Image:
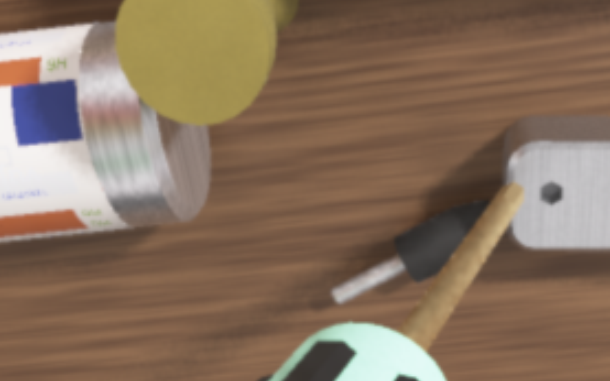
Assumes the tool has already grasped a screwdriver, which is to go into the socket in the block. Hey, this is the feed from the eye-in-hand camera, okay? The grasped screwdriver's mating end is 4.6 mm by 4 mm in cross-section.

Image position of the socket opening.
(551, 193)

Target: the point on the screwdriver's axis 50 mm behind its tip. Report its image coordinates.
(443, 295)

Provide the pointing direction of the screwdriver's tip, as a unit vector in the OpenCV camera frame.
[0.25, -0.45, 0.86]

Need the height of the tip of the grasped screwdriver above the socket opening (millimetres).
8.5 mm

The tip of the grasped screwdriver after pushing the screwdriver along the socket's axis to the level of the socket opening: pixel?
(511, 179)

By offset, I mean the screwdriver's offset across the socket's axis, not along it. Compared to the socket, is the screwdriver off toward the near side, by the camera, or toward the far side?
Toward the near side, 4.2 mm.

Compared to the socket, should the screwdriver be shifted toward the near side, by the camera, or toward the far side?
Toward the far side, 4.2 mm.

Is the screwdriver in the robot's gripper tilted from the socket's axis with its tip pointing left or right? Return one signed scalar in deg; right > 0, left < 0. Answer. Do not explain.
13.5

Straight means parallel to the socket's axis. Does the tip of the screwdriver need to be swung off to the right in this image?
No.

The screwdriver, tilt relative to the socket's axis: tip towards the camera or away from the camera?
away
